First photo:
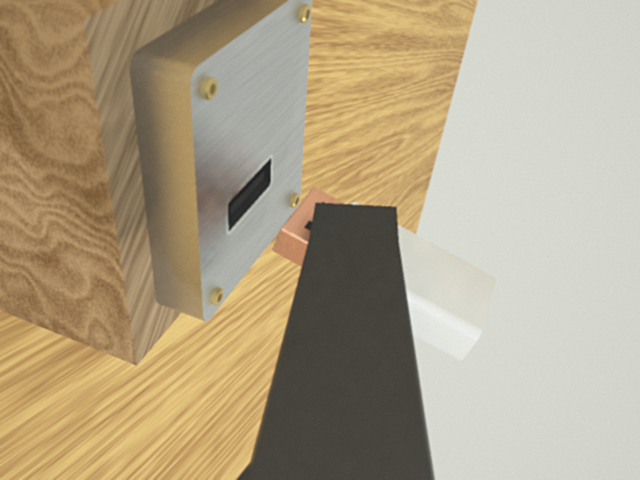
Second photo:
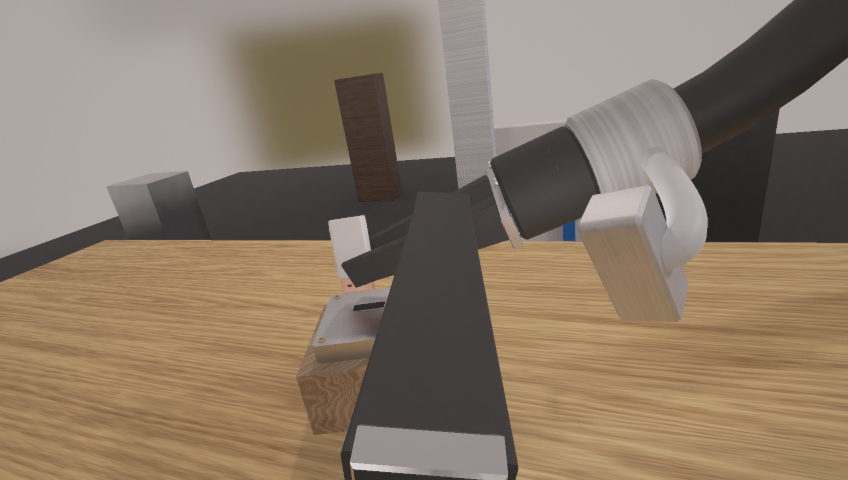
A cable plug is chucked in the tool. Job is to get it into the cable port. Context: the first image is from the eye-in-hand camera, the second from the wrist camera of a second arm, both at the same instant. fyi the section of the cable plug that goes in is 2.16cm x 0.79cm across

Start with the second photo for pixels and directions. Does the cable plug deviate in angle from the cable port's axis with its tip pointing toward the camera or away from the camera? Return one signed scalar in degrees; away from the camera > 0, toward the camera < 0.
-15.0
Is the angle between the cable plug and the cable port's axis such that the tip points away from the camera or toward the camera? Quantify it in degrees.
Toward, 15.0°
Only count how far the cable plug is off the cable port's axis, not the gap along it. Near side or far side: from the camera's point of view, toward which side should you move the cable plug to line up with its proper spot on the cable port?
Near side
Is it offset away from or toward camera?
Away
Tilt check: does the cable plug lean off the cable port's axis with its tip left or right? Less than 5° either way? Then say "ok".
ok
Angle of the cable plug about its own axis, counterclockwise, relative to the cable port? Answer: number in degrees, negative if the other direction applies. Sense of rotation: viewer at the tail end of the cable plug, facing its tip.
-3.7
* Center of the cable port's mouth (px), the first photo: (250, 193)
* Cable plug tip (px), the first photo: (293, 217)
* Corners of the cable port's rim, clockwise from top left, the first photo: (271, 156), (270, 184), (228, 232), (227, 203)
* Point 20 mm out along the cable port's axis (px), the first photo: (327, 217)
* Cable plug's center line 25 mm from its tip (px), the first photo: (381, 265)
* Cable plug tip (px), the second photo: (359, 290)
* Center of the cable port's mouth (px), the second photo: (369, 306)
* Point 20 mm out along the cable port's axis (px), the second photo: (363, 280)
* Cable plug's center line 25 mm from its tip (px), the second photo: (353, 255)
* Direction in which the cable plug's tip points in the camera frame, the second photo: [0.15, 0.98, 0.11]
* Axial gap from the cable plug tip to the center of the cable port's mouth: 9 mm
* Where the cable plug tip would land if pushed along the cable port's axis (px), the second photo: (361, 301)
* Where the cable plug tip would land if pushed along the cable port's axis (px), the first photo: (262, 207)
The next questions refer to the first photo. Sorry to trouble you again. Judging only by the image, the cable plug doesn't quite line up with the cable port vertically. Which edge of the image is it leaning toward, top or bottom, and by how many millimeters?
Bottom, 2 mm
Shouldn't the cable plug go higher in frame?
Yes
